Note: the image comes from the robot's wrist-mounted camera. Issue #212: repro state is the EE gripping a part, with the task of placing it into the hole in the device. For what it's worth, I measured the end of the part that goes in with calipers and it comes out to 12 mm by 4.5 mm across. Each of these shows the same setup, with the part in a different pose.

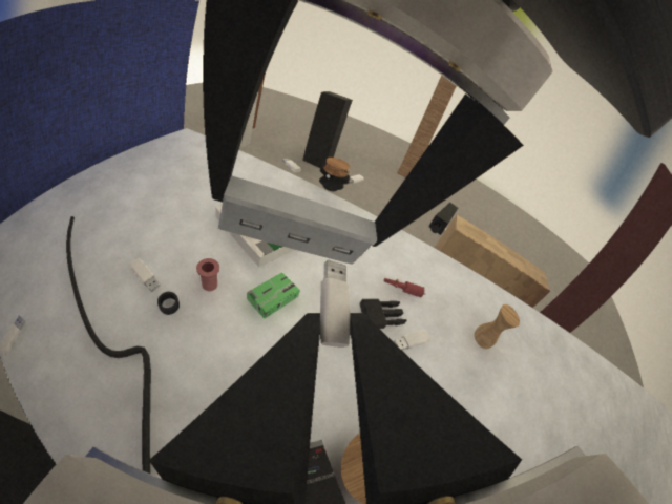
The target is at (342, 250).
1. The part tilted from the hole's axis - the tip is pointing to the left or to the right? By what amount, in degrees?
0°
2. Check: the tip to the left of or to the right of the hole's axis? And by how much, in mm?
4.4 mm left
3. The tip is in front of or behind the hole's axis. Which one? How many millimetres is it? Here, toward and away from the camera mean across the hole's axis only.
0.5 mm in front
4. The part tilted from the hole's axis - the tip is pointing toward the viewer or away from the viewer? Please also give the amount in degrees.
0°

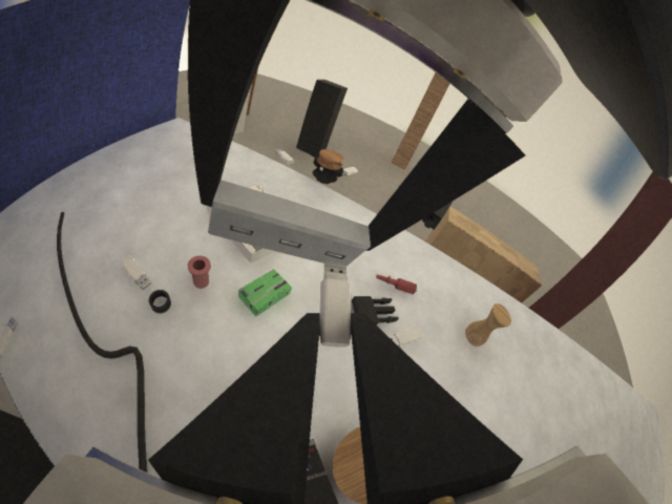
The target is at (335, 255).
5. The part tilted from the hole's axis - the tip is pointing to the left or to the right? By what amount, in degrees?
0°
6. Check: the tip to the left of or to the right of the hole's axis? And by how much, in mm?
0.0 mm
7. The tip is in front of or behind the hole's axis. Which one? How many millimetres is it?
0.0 mm
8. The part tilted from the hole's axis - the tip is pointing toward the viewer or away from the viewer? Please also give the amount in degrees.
3° away

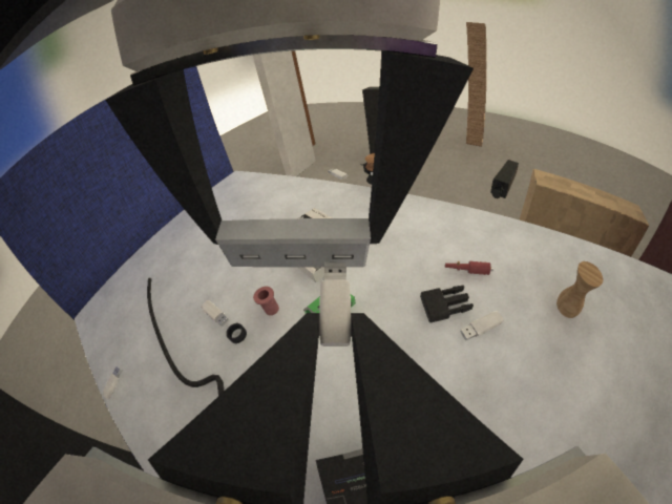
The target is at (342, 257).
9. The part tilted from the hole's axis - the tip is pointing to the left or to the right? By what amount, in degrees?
0°
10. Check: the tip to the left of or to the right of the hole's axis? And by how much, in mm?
4.3 mm left
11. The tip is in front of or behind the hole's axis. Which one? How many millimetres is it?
0.6 mm behind
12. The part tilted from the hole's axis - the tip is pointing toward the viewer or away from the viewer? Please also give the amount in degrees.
0°

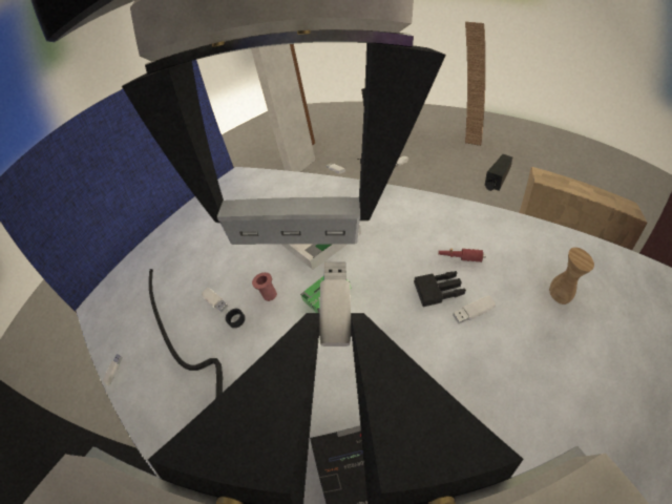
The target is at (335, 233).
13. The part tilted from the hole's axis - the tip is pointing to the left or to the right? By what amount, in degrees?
0°
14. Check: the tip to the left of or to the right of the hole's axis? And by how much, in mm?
0.0 mm
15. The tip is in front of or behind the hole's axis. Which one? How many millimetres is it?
0.0 mm
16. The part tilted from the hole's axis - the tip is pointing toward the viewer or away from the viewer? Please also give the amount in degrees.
0°

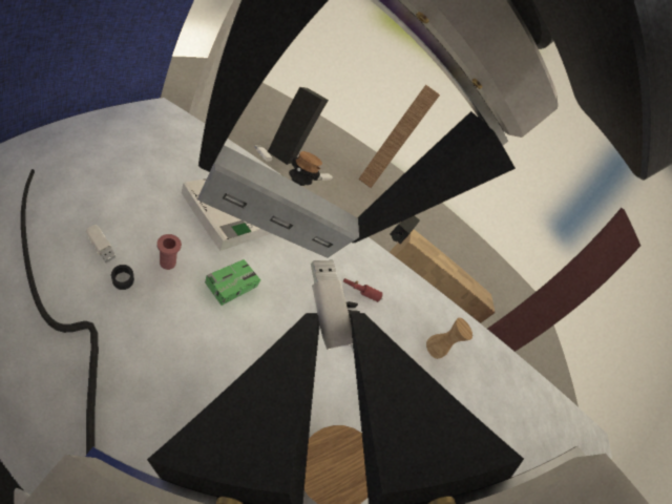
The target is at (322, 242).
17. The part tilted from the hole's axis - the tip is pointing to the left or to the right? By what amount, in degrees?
13° left
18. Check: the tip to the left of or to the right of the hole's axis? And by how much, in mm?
0.1 mm left
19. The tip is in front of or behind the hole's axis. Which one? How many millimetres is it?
0.1 mm behind
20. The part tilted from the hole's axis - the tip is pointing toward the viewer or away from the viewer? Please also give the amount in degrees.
10° toward

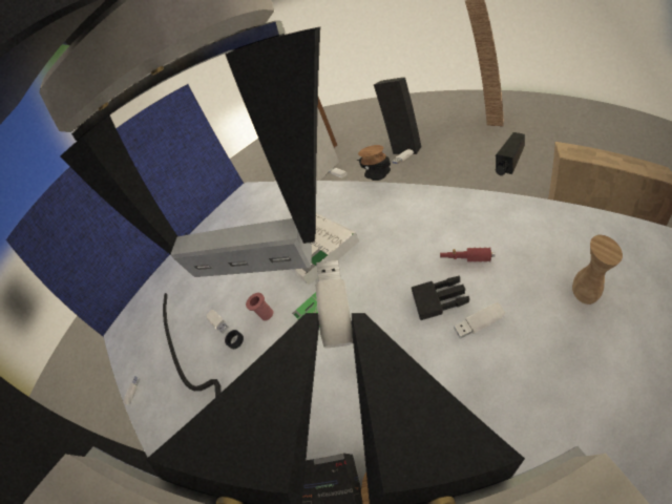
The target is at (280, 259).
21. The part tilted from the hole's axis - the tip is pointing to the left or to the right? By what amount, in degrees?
8° left
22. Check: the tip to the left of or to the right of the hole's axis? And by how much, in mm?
26.4 mm right
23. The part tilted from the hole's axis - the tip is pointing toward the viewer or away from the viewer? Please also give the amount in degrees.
3° toward

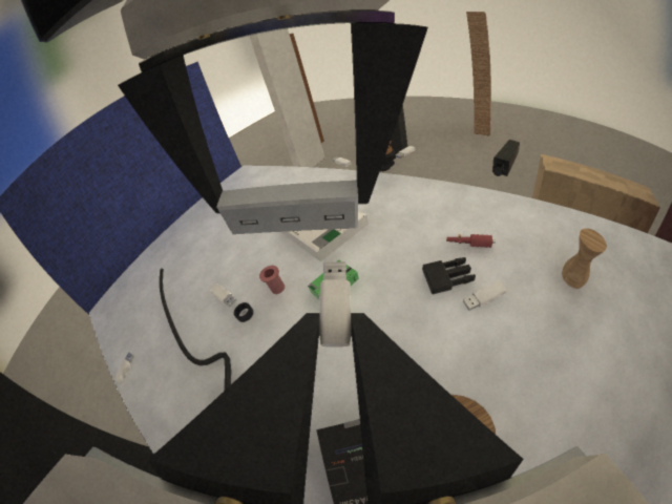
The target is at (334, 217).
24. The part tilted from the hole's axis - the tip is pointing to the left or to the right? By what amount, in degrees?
0°
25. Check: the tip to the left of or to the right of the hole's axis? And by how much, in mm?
0.5 mm right
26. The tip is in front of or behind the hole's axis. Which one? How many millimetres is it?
6.3 mm behind
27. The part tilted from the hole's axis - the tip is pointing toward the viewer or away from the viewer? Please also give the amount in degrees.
1° toward

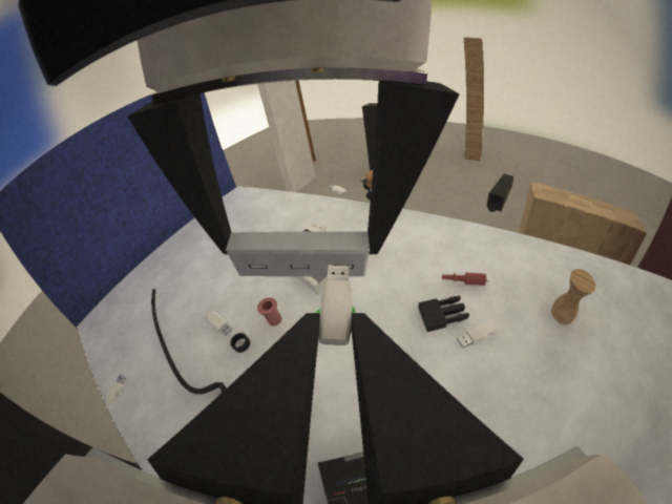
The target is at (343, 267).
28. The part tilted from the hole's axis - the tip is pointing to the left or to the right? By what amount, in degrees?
3° right
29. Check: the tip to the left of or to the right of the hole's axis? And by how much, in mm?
3.3 mm left
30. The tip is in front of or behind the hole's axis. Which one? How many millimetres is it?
8.1 mm in front
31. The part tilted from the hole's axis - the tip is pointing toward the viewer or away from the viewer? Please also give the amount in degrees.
5° away
